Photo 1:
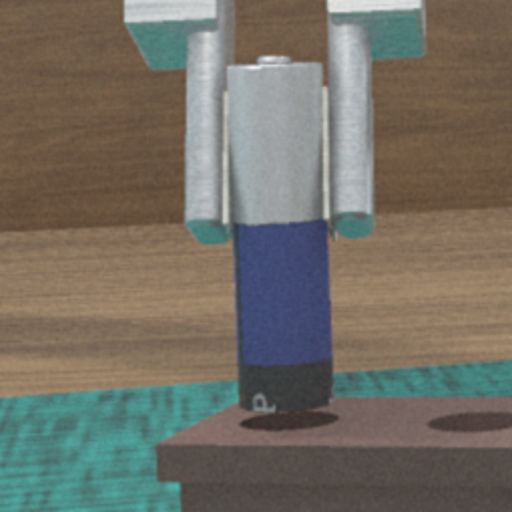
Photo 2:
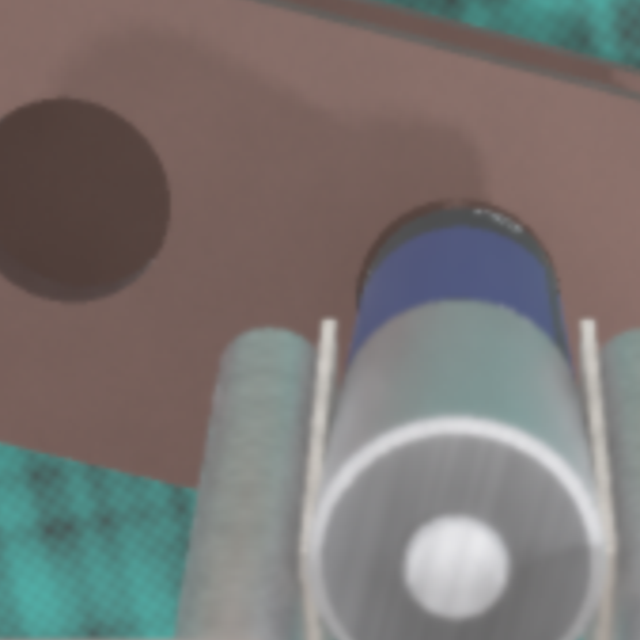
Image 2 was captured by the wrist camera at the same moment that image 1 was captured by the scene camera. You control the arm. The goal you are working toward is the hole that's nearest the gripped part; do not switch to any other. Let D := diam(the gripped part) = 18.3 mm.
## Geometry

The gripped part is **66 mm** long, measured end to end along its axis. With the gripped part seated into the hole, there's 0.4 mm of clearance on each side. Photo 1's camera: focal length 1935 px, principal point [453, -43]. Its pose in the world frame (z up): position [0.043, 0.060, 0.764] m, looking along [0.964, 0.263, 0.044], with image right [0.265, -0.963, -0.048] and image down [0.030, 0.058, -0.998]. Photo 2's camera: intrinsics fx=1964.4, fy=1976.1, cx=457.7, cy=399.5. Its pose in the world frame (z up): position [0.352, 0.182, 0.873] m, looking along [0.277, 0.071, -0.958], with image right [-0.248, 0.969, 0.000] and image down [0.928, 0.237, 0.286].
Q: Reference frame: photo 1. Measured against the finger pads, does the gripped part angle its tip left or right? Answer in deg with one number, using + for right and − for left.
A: 0

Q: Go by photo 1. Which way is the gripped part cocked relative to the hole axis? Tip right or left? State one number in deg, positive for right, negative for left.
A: 0
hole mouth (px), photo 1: [289, 420]
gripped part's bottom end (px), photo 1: [286, 404]
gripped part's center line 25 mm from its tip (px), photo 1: [281, 273]
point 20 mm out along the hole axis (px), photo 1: [284, 315]
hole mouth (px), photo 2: [458, 299]
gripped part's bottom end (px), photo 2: [461, 305]
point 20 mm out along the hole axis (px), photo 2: [457, 356]
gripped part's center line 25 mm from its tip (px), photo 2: [459, 380]
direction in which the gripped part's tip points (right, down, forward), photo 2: [0.01, -0.29, 0.96]
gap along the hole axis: 3 mm
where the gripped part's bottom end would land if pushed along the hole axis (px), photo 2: [461, 297]
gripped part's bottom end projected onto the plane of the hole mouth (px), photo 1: [287, 421]

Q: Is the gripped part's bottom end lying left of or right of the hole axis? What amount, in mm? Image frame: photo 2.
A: 0 mm
